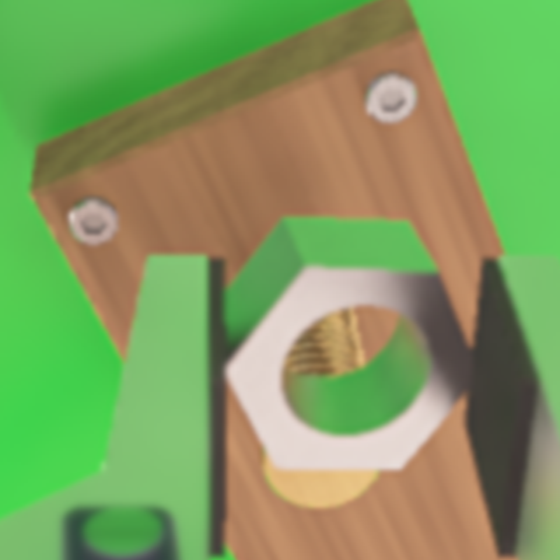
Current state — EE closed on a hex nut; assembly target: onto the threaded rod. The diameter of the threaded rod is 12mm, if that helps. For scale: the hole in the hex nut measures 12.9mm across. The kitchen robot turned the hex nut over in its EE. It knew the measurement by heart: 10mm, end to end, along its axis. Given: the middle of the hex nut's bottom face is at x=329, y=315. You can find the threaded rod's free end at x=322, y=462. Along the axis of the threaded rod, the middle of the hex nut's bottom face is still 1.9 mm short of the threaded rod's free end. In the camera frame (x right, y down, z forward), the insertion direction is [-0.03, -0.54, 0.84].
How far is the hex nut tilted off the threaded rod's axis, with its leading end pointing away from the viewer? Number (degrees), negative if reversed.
0.7
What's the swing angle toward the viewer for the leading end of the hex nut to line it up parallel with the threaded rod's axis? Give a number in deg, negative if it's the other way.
0.7
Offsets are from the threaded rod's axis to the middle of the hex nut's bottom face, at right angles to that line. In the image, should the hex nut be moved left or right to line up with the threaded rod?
Left
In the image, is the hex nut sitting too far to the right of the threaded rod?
Yes
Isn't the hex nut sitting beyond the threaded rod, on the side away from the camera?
No
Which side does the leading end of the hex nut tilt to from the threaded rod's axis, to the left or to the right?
Left
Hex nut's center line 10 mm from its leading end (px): x=354, y=371
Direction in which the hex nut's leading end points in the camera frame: [-0.15, -0.51, 0.85]
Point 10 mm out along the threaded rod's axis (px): x=332, y=527
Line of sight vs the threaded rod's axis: 36.6°
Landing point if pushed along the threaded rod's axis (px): x=327, y=304
